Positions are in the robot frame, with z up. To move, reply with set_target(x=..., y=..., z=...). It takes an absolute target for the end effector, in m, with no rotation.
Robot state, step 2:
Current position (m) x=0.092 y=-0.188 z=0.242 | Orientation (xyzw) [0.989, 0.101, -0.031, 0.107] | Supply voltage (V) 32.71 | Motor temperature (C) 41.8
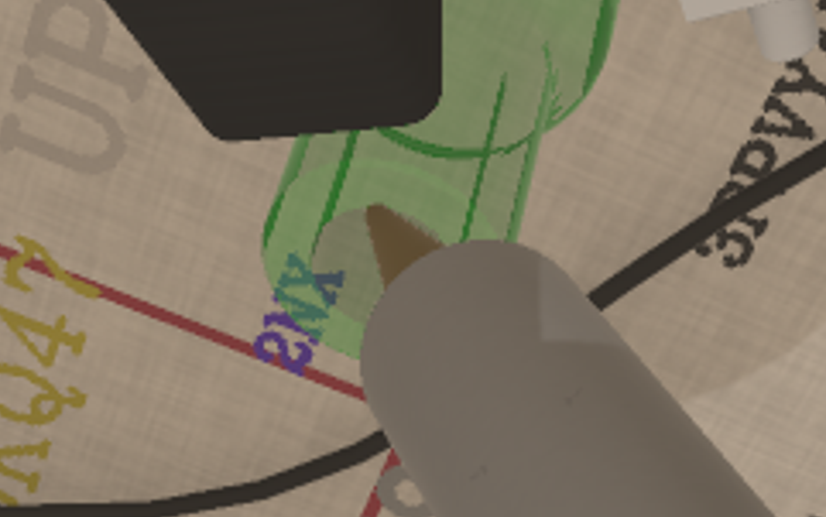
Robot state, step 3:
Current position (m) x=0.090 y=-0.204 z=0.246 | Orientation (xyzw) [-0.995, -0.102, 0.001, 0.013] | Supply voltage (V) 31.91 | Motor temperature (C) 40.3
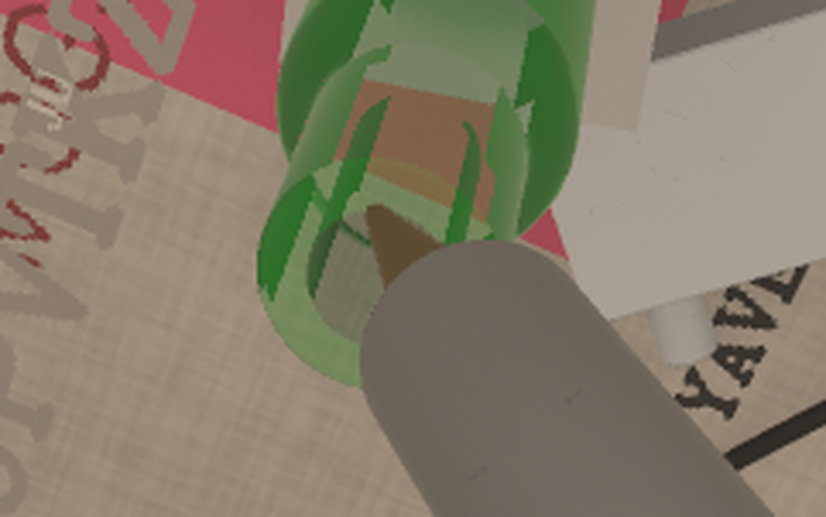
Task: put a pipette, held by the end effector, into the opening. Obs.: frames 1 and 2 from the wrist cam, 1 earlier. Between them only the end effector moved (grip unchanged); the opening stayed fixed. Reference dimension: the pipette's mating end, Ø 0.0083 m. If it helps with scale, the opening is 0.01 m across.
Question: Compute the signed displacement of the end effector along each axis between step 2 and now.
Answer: x=-0.002 y=-0.016 z=0.004
